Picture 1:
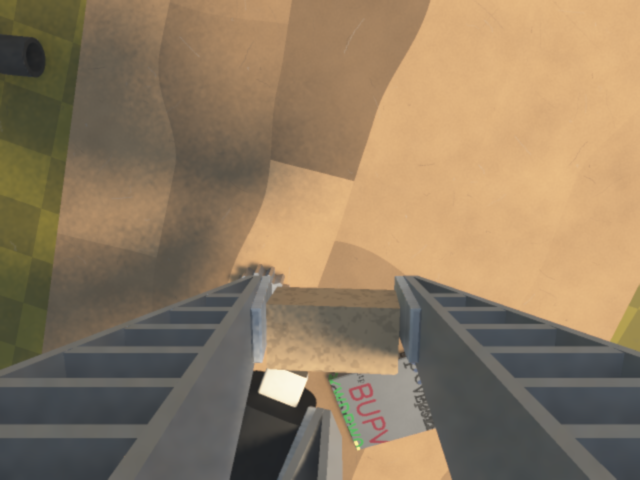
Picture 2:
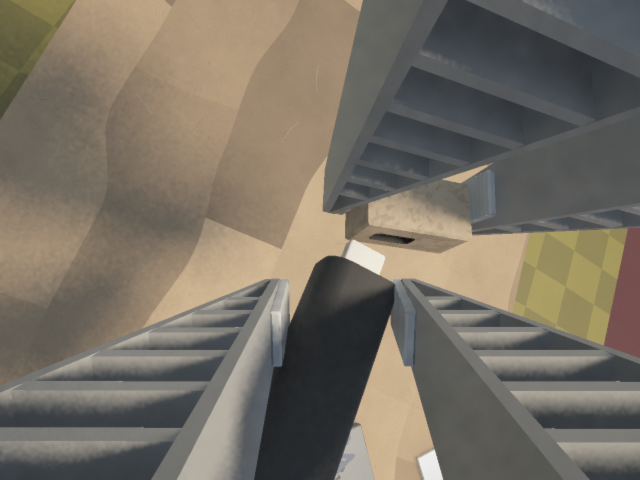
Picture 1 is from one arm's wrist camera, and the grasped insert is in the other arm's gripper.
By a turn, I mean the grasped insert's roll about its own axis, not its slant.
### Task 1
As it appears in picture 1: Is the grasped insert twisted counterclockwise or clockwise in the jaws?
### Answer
Counterclockwise
